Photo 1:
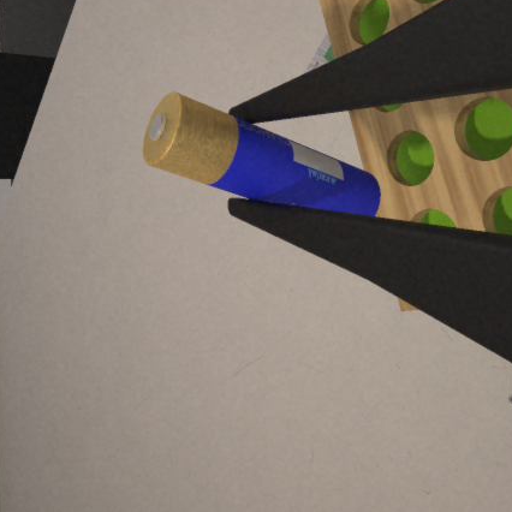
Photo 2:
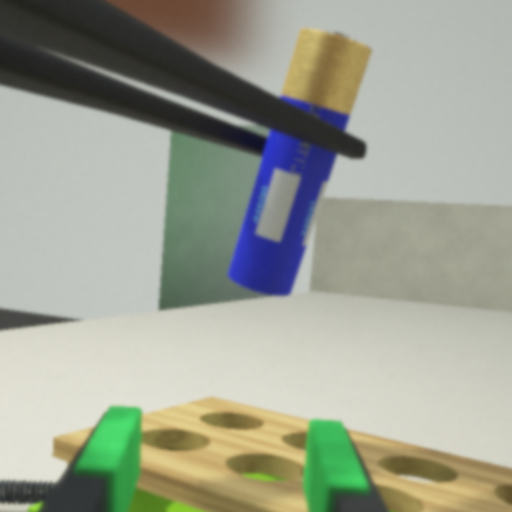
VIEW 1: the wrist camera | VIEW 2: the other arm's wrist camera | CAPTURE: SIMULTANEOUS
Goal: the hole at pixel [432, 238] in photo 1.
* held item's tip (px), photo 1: (355, 201)
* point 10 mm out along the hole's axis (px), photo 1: (412, 240)
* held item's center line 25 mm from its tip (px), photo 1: (290, 176)
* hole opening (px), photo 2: (232, 420)
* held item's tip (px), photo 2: (259, 284)
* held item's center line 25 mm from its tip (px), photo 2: (286, 196)
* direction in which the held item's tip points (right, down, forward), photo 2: [-0.27, 0.91, 0.32]
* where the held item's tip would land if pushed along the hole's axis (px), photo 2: (246, 436)
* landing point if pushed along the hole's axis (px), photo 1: (449, 196)
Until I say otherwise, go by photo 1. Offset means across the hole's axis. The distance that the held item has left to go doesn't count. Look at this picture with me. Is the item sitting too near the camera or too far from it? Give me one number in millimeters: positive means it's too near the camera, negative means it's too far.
+8.9 mm
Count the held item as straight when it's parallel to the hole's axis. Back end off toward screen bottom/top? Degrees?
Toward screen top, 17°
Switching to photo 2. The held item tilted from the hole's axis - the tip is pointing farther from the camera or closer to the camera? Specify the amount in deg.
13 degrees farther
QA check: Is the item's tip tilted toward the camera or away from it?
The tip is tilted 13° away from the camera.
